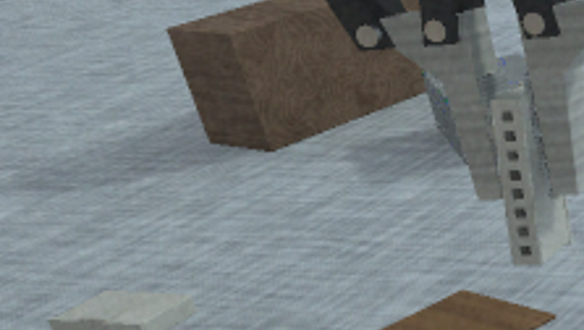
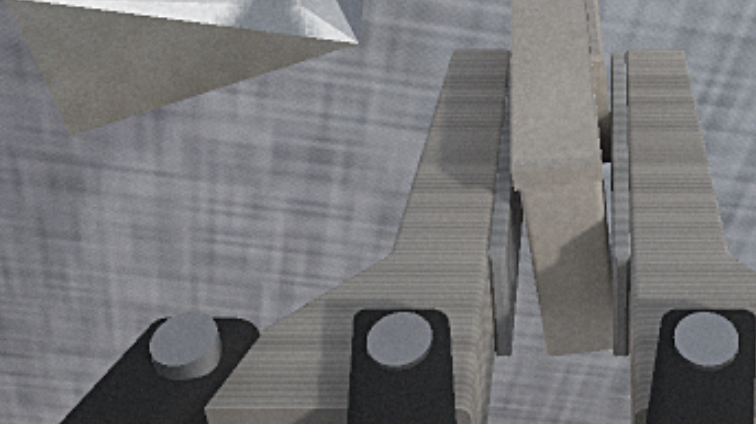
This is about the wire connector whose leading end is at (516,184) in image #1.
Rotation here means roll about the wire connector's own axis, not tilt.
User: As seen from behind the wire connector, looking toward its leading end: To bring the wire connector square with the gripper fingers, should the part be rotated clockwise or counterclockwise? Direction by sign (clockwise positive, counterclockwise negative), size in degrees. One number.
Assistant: 4

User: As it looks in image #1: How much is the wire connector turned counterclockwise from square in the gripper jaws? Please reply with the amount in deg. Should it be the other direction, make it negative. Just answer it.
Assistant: -4
